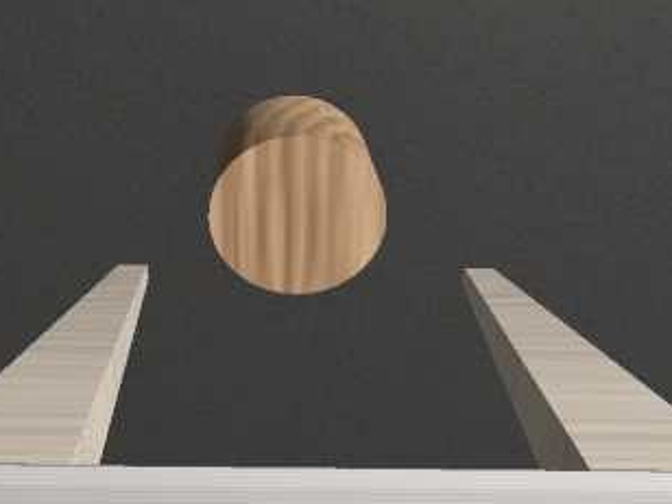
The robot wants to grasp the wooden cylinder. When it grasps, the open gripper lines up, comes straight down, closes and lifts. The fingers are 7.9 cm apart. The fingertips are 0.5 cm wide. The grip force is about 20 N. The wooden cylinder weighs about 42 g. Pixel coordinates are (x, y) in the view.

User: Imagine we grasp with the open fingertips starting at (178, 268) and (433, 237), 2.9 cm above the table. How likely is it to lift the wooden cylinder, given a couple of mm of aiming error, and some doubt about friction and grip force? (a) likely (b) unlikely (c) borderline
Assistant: c
